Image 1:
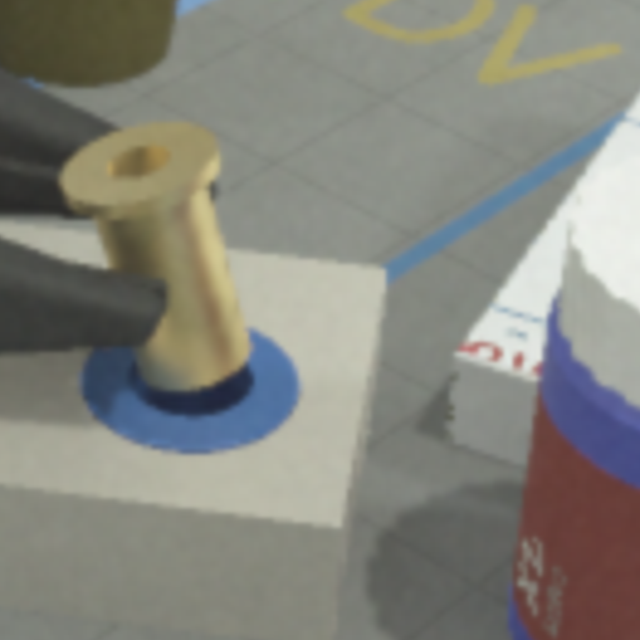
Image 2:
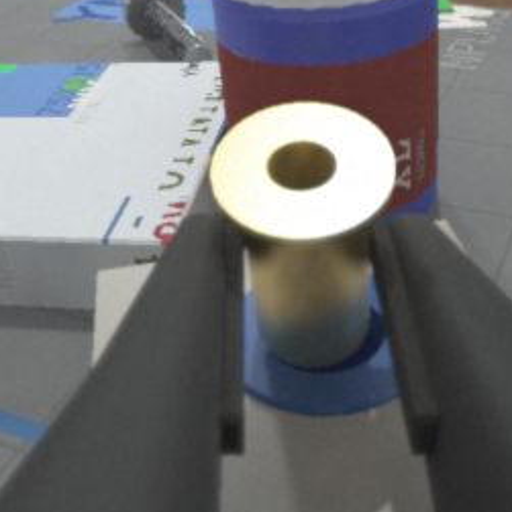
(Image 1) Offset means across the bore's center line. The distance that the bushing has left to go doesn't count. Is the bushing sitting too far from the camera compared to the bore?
Yes

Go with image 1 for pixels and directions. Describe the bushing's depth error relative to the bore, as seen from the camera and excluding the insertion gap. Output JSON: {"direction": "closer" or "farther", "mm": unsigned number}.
{"direction": "farther", "mm": 1.3}

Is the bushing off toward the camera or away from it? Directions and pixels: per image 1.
away

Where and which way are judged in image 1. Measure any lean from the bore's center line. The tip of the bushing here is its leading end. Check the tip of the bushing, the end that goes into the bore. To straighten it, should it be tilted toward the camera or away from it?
Away from it

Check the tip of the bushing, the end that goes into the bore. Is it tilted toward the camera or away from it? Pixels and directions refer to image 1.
Toward the camera

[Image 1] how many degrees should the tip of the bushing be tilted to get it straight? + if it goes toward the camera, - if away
-5°

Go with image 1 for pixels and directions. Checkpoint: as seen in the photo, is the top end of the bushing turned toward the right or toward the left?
left

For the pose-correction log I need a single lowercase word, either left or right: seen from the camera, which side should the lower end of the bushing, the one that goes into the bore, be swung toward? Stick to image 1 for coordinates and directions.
left

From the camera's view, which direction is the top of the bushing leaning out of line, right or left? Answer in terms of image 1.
Left
